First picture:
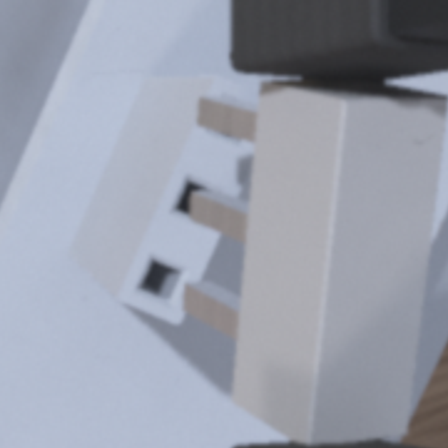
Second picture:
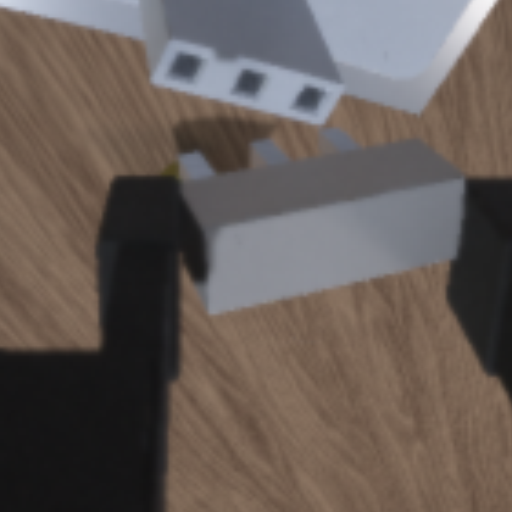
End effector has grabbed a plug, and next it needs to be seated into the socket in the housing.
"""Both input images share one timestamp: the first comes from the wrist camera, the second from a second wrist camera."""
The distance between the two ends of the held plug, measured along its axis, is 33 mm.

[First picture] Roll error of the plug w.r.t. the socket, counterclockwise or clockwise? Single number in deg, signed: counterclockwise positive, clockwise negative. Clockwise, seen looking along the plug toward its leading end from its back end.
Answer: 23

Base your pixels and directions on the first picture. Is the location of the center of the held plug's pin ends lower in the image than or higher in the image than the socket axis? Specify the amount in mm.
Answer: higher, 0.9 mm

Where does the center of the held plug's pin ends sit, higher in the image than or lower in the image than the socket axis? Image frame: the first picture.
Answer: higher

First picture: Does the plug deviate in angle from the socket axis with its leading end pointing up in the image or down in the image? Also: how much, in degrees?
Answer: up, 8 deg

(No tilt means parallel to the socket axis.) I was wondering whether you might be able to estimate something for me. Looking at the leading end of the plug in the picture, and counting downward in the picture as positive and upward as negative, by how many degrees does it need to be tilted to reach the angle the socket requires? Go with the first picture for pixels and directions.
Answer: +8°

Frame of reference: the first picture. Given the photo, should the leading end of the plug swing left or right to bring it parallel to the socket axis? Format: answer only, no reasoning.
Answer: right

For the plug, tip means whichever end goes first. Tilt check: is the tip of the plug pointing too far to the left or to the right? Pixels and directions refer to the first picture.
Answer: left
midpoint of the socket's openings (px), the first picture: (197,201)
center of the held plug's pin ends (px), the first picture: (202,204)
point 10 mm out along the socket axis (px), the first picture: (217,208)
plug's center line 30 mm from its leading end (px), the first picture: (358,268)
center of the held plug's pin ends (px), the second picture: (260,150)
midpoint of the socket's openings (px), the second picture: (250,84)
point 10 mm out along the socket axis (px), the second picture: (262,120)
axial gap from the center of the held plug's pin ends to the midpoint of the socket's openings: 14.0 mm
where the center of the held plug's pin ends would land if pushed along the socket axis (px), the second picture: (245,98)
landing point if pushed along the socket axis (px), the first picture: (176,195)

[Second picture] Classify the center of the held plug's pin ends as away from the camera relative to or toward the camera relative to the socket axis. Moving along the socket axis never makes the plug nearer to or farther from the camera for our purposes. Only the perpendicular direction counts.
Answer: away

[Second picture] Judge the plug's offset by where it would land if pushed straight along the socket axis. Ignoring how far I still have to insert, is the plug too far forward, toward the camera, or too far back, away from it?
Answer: It's too far back.
